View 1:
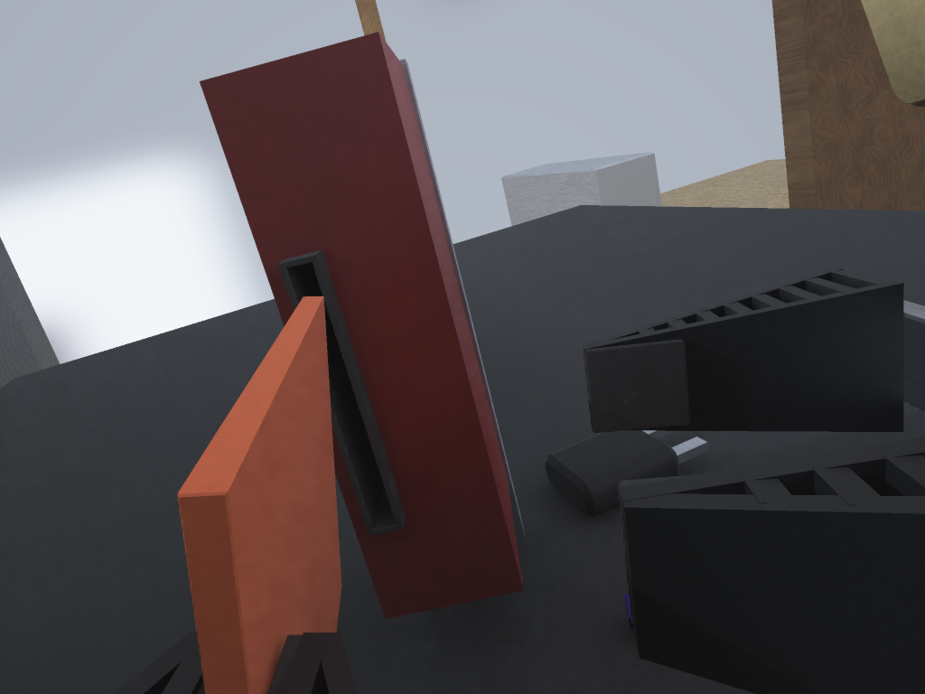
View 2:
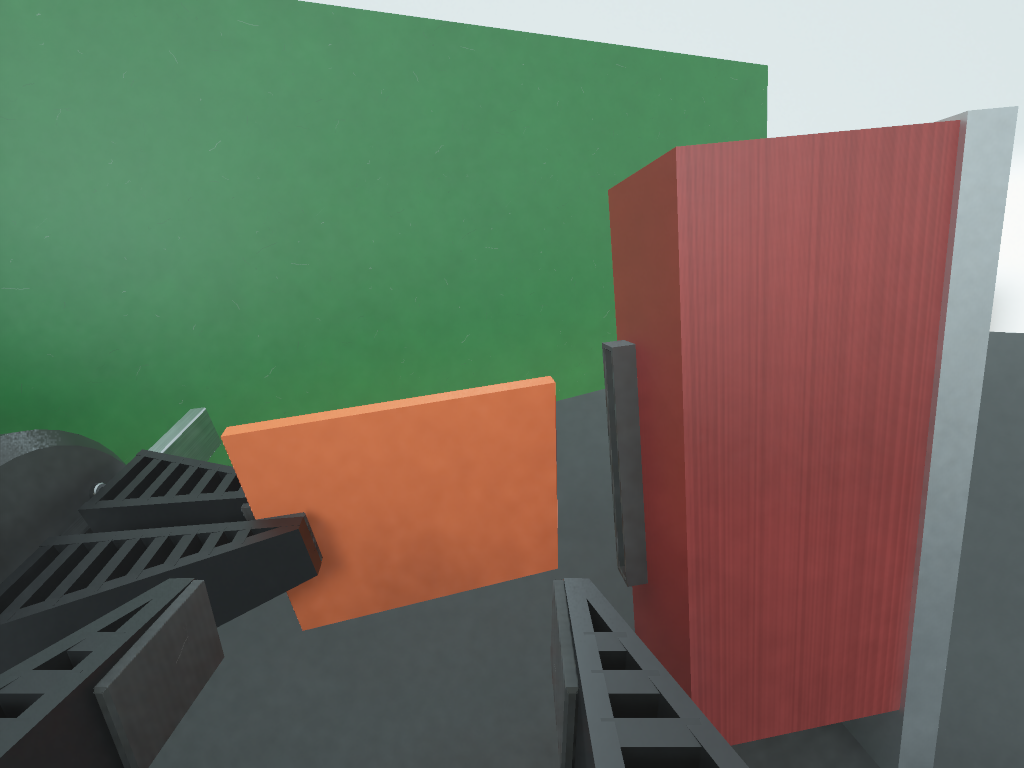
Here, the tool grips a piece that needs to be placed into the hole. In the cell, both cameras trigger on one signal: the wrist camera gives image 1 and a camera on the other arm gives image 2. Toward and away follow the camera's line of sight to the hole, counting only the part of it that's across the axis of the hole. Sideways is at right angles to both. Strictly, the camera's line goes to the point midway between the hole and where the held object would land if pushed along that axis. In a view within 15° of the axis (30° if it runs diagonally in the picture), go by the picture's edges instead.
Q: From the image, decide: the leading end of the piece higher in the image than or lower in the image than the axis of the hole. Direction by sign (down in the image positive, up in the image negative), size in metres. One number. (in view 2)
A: +0.0012

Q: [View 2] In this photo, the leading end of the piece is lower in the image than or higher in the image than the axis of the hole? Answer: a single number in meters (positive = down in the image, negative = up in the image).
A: +0.0012

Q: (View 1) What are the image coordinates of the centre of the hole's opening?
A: (344, 405)

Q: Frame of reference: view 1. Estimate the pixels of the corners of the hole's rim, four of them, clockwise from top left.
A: (286, 269), (311, 262), (396, 524), (373, 529)

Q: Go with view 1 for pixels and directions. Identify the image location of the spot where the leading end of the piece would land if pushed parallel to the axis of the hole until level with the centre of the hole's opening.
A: (338, 417)

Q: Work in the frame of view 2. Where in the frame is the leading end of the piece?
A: (555, 482)

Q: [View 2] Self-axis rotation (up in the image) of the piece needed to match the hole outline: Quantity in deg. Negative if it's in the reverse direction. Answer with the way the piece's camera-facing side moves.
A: +14

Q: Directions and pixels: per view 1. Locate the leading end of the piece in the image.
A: (324, 451)

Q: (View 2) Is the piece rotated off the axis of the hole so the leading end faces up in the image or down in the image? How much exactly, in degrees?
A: Up, 3°

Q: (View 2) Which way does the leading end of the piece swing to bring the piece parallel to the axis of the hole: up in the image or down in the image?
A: Down

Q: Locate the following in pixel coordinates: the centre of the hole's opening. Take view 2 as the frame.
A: (615, 468)

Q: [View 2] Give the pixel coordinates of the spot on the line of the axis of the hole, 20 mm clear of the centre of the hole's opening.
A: (547, 479)

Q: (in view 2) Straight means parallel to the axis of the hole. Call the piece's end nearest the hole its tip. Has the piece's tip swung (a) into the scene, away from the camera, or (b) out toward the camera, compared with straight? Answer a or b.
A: a

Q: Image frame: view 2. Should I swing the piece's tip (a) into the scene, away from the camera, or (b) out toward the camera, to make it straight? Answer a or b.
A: b

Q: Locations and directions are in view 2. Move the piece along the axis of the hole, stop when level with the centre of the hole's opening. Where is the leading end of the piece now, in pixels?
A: (612, 473)

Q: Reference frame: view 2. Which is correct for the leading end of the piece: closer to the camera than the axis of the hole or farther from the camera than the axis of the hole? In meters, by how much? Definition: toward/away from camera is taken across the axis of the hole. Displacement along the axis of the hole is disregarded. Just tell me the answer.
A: Farther, 0.0032 m

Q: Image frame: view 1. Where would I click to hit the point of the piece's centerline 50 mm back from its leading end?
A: (287, 609)

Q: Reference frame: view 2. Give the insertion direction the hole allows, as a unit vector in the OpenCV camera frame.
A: [0.99, -0.13, 0.08]

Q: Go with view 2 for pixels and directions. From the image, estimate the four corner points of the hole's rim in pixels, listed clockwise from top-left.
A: (603, 348), (610, 352), (625, 579), (618, 566)

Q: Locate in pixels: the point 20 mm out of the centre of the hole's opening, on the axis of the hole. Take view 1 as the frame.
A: (328, 443)

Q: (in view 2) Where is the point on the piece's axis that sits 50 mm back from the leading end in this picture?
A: (379, 518)
